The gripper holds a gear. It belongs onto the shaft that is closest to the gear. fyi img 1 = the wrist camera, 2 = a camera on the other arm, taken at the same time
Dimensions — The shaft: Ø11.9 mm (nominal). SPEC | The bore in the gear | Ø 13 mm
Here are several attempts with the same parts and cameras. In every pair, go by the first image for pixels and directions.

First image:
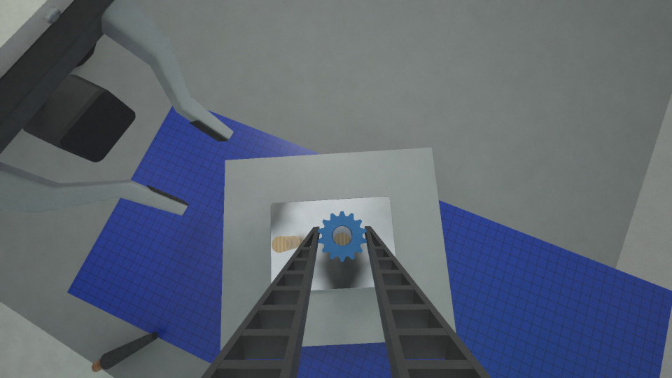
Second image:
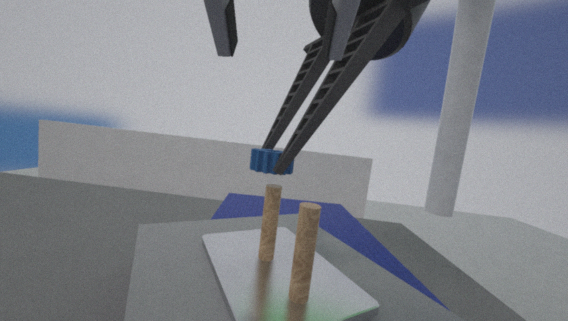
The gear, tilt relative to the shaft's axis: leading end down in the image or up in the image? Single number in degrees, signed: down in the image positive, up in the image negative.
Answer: 0.0
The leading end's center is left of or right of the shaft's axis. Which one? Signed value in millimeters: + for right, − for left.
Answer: 0.1
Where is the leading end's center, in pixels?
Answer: [342, 235]
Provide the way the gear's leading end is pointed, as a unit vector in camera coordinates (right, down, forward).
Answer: [0.02, 0.18, 0.98]

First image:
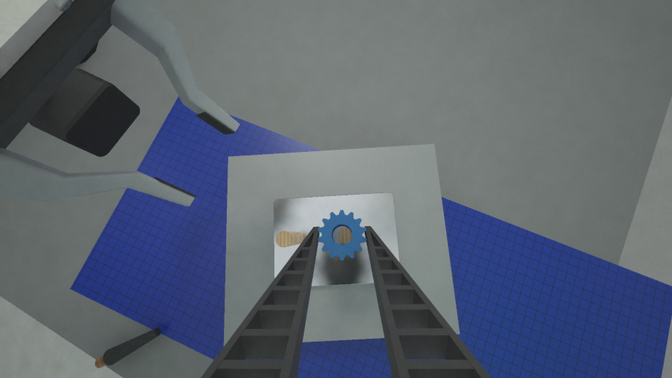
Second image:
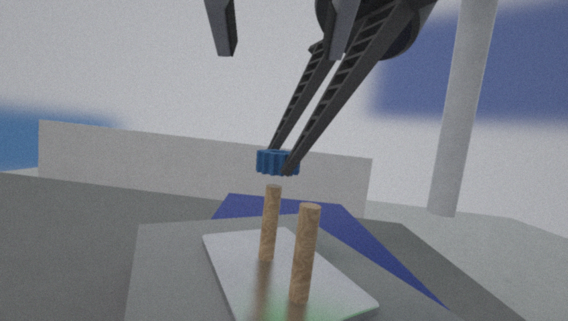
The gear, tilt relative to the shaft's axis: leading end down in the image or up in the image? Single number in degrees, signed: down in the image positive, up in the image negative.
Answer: 3.4
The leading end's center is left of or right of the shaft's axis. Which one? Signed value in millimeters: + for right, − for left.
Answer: -2.7
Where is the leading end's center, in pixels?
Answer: [342, 235]
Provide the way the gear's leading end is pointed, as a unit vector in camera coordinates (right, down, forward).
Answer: [0.04, 0.24, 0.97]

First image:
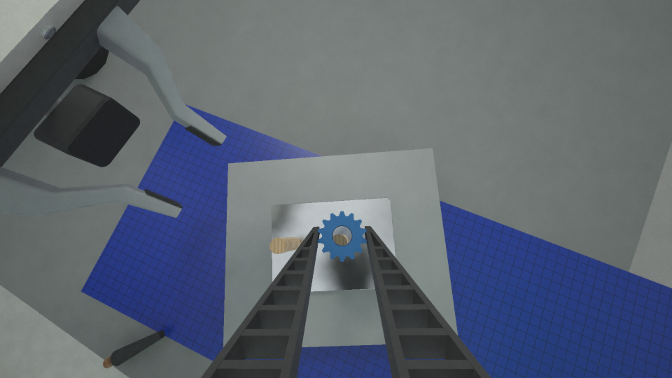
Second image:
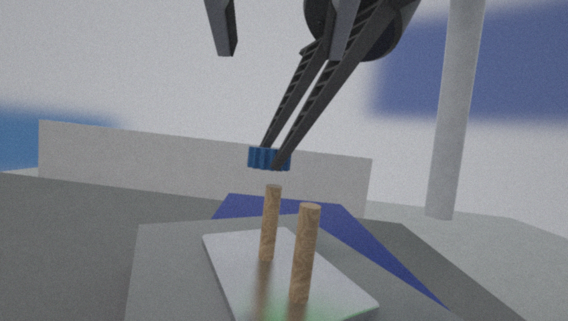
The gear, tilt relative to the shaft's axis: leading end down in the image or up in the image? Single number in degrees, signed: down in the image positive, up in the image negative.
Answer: -0.3
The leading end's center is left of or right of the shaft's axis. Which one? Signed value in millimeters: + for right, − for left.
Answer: 2.9
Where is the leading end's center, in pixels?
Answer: [342, 235]
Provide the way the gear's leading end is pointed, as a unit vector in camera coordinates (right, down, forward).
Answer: [0.02, 0.18, 0.98]

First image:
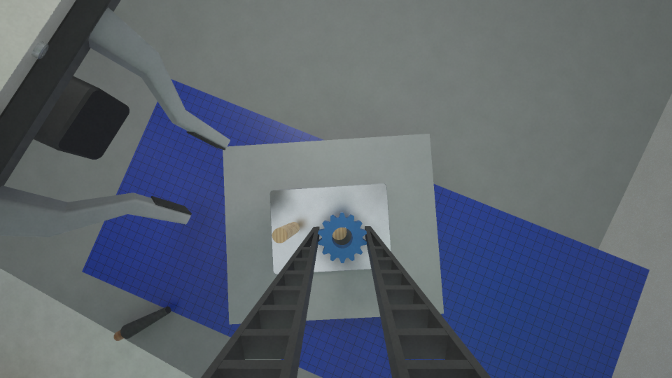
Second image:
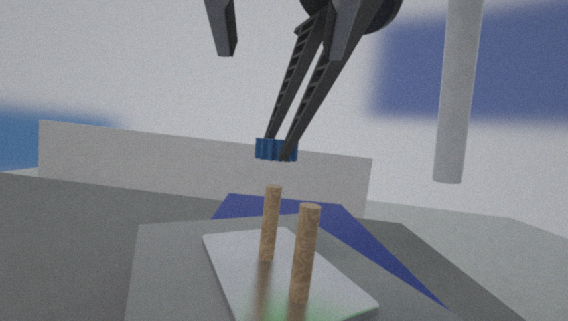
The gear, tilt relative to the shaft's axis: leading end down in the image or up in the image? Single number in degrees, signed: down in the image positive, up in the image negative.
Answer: 1.7
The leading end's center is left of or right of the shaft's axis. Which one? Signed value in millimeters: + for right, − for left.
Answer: 2.3
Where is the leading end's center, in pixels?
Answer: [341, 235]
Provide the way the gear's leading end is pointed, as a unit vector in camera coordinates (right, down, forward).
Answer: [0.01, 0.08, 1.00]

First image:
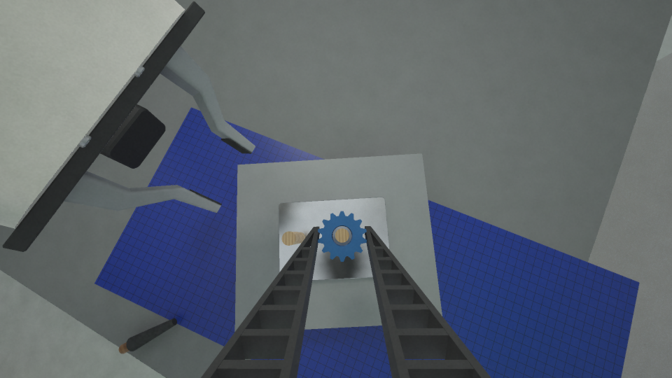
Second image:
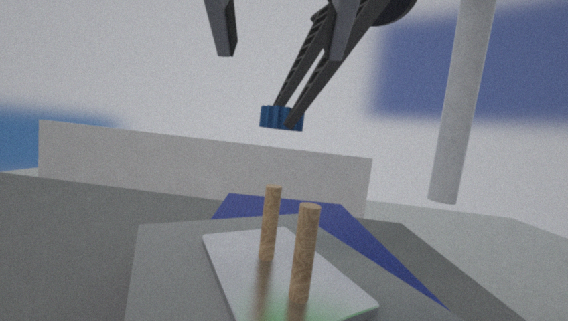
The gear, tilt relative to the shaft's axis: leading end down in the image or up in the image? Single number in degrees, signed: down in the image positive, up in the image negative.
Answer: 0.0
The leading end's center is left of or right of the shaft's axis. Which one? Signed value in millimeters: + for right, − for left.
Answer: 0.0
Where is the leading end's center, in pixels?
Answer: [342, 235]
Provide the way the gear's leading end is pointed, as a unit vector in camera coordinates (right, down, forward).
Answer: [0.02, 0.18, 0.98]
